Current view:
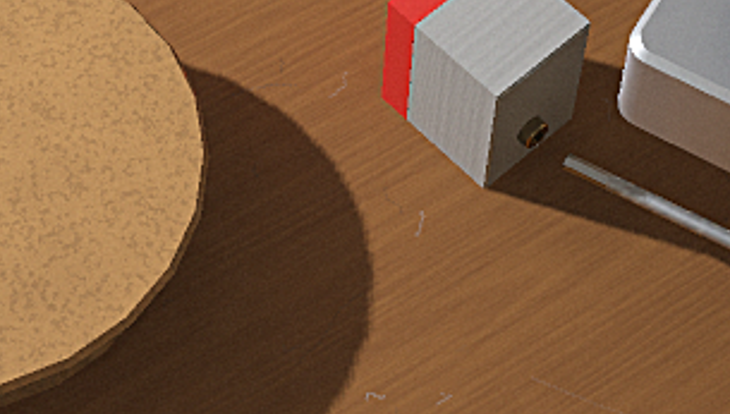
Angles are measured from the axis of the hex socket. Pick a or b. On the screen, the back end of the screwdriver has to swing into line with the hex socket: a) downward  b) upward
a
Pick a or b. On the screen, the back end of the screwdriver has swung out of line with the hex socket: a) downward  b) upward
b
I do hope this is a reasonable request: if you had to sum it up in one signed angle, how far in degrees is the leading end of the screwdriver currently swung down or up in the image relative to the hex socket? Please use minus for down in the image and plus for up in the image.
-15°
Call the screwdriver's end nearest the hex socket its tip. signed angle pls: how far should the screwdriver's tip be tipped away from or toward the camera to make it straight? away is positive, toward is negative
+7°
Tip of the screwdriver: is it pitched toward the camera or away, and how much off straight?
Toward, 7°
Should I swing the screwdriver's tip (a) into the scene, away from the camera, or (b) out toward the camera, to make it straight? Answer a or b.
a
